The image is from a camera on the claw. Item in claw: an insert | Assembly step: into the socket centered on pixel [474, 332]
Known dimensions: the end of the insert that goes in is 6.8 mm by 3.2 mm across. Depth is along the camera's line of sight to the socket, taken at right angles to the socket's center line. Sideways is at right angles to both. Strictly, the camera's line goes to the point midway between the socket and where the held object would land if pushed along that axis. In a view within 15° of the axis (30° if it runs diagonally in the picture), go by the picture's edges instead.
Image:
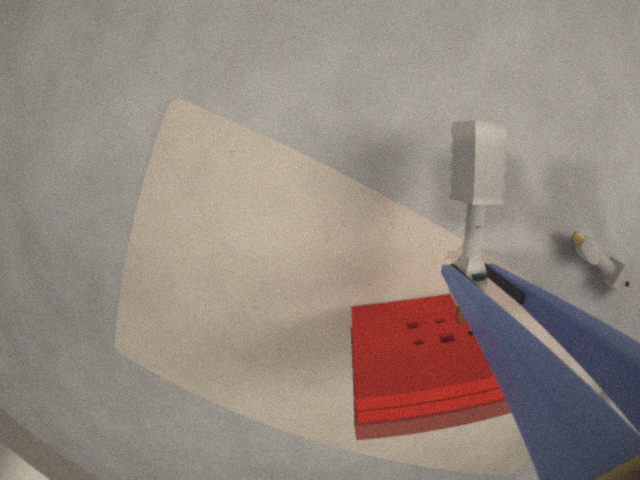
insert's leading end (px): (460, 322)
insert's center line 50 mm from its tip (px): (474, 219)
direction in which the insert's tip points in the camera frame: [0.01, 0.97, 0.25]
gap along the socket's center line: 7.5 mm
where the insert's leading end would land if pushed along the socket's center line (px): (459, 334)
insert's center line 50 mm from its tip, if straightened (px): (465, 222)
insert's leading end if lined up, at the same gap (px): (476, 320)

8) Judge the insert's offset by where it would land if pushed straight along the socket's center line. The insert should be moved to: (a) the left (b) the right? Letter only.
b

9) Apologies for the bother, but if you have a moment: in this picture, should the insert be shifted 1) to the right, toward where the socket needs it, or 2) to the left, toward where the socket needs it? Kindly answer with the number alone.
1

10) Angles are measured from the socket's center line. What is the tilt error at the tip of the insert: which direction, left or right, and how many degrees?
Left, 4°

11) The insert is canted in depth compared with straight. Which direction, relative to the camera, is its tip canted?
Toward the camera

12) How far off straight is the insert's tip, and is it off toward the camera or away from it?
8°, toward the camera

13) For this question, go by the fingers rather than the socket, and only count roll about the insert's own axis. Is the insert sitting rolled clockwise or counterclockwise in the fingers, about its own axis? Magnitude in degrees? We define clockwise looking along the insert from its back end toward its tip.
Hard to tell from this view: probably between 4 deg clockwise and 24 deg counterclockwise. I'd look again from closer, or from another side.

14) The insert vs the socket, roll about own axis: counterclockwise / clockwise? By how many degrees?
Unclear from this view: probably between 5 deg clockwise and 23 deg counterclockwise. A closer look or another angle would help.
